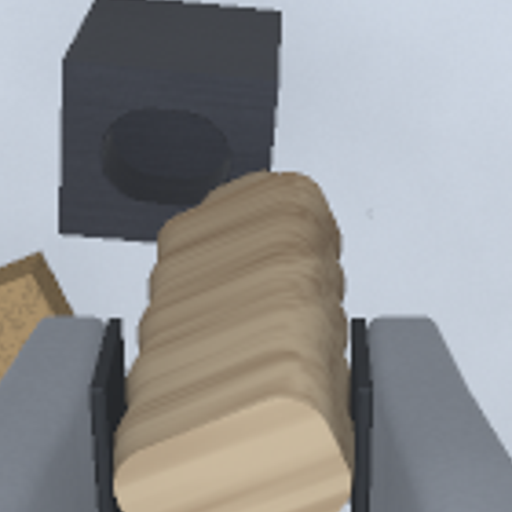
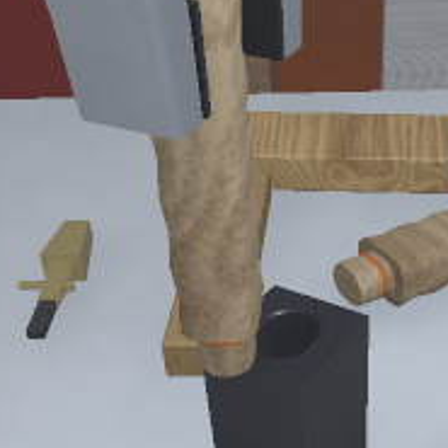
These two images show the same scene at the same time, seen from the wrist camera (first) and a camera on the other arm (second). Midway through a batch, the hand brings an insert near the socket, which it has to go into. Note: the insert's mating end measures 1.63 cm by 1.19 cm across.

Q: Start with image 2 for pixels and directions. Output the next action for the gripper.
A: Turn the insert 29.2 deg clockwise, as seen from its tail end. Move the insert 13.2 mm right and 6.3 mm away from the camera. Then push it straight in.
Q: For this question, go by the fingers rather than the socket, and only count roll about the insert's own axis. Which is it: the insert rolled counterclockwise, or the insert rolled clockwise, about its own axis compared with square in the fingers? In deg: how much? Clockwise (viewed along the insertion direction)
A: Counterclockwise, 23.6 deg
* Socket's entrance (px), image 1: (166, 159)
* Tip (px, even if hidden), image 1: (251, 213)
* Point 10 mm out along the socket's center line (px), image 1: (160, 182)
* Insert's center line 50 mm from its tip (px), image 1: (241, 363)
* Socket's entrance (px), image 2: (286, 333)
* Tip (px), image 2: (228, 354)
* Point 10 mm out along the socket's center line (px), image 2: (284, 296)
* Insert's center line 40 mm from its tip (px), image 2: (208, 184)
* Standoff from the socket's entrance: 0.2 mm
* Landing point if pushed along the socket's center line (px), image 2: (228, 355)
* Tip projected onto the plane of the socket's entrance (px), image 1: (251, 213)
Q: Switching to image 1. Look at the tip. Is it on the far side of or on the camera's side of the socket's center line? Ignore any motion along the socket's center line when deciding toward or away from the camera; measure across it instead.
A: Far side
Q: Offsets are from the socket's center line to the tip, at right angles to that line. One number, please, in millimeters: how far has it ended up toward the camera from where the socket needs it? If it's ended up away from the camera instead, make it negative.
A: -6.0 mm
